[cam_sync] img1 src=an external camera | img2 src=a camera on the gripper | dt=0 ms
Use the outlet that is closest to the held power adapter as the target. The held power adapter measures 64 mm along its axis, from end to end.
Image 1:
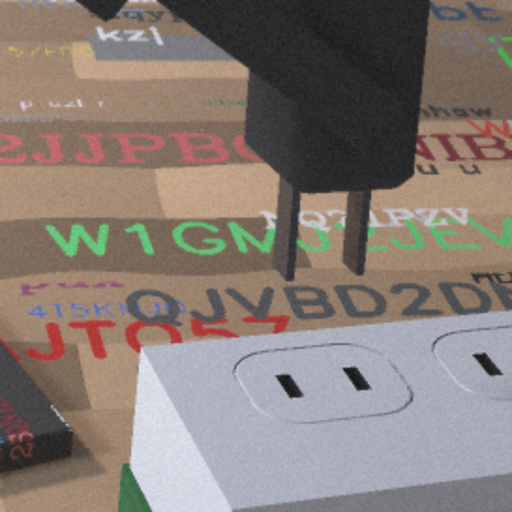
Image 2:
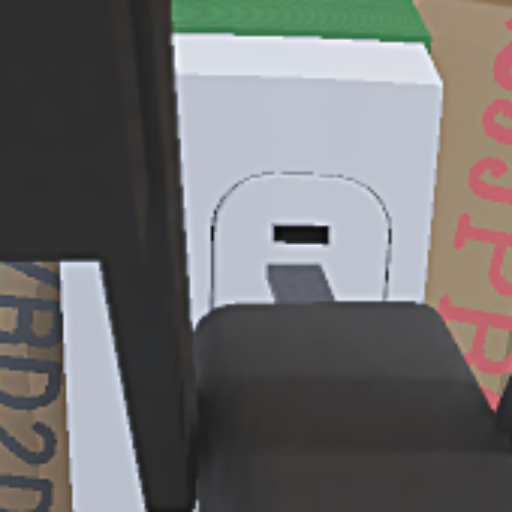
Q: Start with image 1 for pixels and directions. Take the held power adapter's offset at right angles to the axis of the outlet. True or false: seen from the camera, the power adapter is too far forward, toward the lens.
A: True
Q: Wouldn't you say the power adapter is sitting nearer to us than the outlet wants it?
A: Yes
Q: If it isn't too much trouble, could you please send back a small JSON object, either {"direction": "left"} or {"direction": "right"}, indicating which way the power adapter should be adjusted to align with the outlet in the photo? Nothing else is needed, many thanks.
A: {"direction": "right"}
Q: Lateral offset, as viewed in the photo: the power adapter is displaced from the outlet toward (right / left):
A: Left
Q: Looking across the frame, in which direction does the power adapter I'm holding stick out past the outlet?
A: To the left.
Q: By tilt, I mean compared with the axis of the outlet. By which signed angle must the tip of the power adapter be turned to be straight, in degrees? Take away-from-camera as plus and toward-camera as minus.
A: +7°
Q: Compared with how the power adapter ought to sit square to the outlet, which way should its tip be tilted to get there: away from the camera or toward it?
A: Away from the camera
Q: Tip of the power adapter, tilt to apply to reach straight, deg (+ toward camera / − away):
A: -7°
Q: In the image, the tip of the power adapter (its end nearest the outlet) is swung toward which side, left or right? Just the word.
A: right
